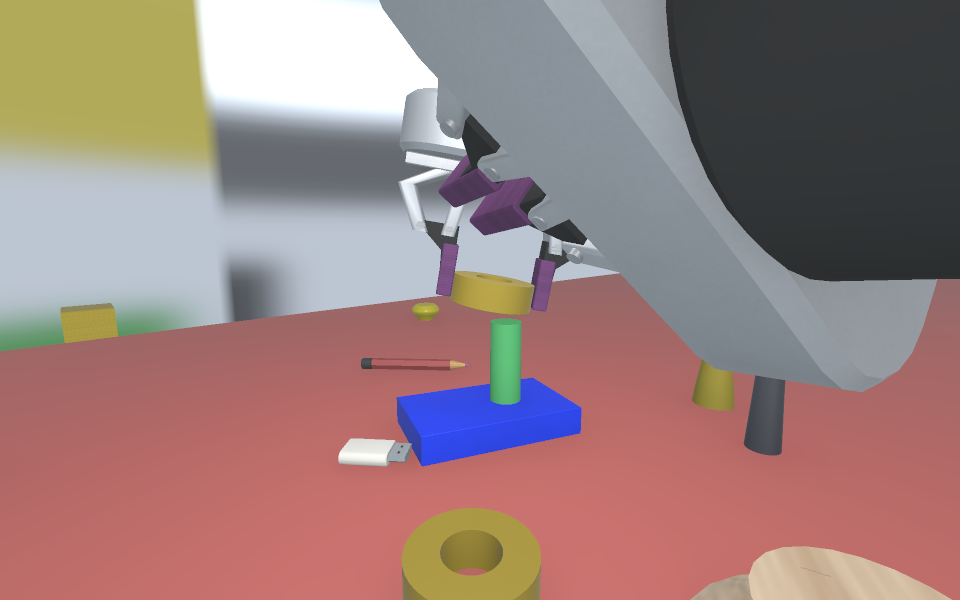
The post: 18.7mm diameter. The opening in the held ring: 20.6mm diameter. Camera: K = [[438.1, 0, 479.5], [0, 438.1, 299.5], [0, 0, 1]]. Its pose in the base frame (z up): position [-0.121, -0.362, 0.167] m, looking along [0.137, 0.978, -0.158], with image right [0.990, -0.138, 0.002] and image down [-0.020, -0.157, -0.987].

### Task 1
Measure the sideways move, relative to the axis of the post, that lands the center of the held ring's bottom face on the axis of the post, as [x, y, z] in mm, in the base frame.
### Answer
[12.0, 12.9, 0.0]
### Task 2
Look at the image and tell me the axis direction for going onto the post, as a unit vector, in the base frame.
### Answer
[0.00, 0.00, -1.00]
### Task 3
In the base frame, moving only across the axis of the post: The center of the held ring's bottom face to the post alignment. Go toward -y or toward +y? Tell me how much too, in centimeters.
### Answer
+y, 1.3 cm
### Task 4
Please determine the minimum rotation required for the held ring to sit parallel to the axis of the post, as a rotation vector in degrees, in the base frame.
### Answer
[-1, -10, 0]
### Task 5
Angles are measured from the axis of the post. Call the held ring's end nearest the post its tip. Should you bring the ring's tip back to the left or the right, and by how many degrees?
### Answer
The right, 10°
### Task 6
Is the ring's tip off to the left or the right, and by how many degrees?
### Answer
The left, 10°
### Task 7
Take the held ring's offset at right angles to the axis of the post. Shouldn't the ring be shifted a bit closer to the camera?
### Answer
No
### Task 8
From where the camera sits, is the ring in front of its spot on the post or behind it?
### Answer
in front
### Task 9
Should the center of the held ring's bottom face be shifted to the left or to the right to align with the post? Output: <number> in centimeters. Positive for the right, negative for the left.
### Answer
0.9
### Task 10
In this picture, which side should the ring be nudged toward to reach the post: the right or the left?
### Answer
It should be nudged toward the right.
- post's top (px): [506, 321]
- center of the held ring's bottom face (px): [489, 305]
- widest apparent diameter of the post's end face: 31 px
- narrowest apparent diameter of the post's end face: 6 px
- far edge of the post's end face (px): [505, 318]
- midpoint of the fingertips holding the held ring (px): [490, 300]
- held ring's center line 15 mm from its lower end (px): [494, 278]
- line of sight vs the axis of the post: 78 deg
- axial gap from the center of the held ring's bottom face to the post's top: 1.2 cm
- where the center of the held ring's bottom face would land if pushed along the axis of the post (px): [489, 326]
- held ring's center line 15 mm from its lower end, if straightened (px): [489, 278]
